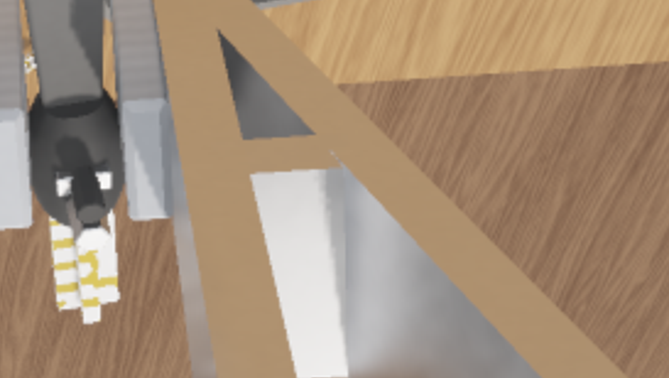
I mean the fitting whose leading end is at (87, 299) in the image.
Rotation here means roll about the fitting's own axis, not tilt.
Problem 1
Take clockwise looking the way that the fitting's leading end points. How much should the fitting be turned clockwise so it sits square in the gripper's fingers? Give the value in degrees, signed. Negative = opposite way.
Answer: 7
